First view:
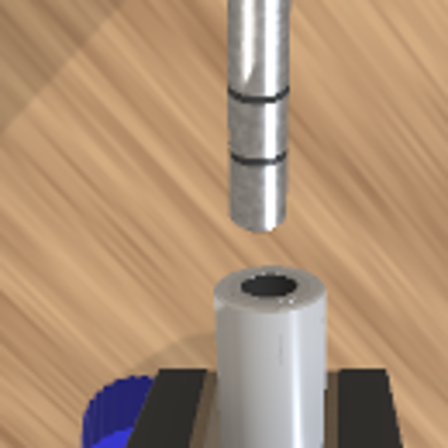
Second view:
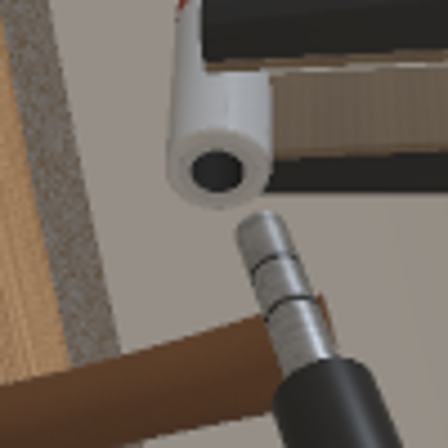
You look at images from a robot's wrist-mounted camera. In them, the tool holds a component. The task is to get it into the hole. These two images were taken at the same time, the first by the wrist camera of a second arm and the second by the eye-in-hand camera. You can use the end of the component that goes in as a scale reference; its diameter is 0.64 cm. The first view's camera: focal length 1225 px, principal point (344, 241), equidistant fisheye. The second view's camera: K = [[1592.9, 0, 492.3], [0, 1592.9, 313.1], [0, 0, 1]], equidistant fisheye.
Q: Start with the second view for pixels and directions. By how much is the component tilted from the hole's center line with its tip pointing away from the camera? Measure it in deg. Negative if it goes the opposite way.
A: 4

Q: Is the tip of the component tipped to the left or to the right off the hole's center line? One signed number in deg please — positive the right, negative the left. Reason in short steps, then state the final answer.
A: Tip at (258, 227)
30 mm back along its center line: (324, 397)
If it were straight, that would be at (261, 415)
The difference has a component of 63.0 px to the right
At about 9.4 px/mm, that's 63.0 / 9.4 = 6.7 mm
Its rear end leans asin(6.7 / 30) = 13° that way, so its tip points to the left
=> -13

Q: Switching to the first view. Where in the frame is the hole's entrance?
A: (269, 286)

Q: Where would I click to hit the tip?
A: (257, 221)

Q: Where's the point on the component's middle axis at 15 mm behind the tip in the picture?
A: (258, 102)

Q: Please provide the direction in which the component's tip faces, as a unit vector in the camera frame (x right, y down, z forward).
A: [-0.04, 0.82, 0.57]

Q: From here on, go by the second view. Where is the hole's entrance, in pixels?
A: (217, 171)

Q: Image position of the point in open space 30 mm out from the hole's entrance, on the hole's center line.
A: (214, 345)

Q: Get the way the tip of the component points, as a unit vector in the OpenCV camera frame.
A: [-0.34, -0.64, 0.69]

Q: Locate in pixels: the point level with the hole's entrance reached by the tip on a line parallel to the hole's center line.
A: (258, 173)

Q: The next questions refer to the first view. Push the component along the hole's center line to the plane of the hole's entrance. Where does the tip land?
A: (260, 304)

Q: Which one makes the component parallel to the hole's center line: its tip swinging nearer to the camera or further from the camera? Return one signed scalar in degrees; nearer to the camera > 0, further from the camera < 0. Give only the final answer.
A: 13

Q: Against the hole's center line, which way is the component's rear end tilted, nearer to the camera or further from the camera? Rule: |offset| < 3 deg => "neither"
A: nearer

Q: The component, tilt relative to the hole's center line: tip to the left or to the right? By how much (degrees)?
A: 1 deg left
